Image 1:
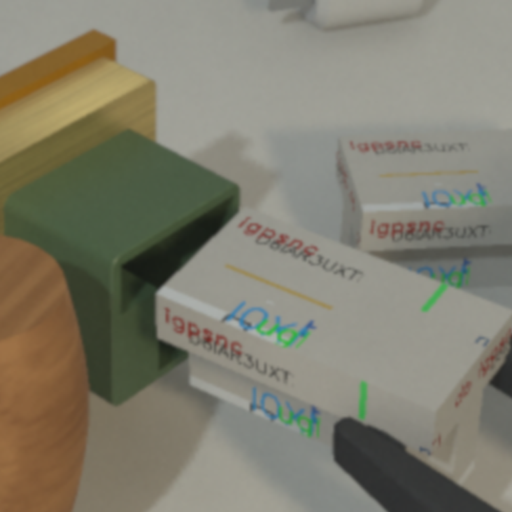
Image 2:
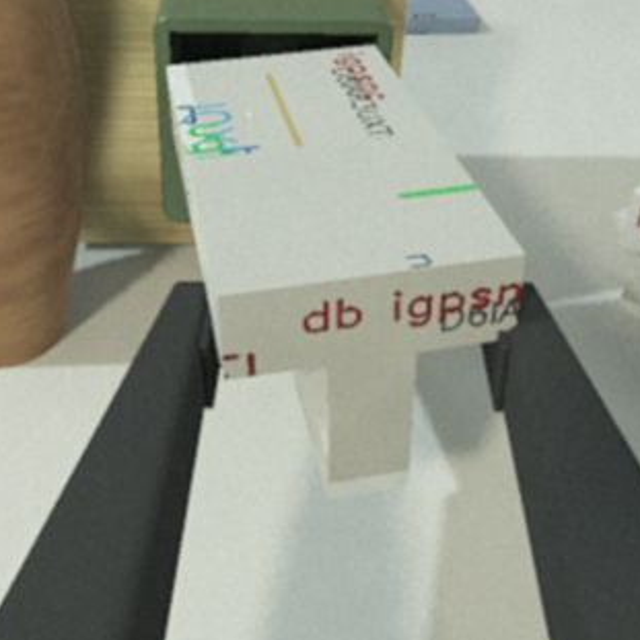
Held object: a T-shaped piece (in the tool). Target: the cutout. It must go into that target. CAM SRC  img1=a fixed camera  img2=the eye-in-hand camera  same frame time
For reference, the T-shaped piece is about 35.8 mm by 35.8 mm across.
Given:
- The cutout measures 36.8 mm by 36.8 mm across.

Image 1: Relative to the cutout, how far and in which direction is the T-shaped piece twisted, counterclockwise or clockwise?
It's twisted 3° counterclockwise.
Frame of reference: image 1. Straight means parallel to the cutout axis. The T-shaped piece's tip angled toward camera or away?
toward
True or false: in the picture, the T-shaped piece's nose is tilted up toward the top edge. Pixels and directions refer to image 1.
False
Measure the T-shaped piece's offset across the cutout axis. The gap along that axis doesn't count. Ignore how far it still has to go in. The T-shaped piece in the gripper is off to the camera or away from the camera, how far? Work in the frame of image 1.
Away from the camera, 1.0 mm.
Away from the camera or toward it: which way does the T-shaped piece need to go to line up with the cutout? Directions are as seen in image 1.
toward
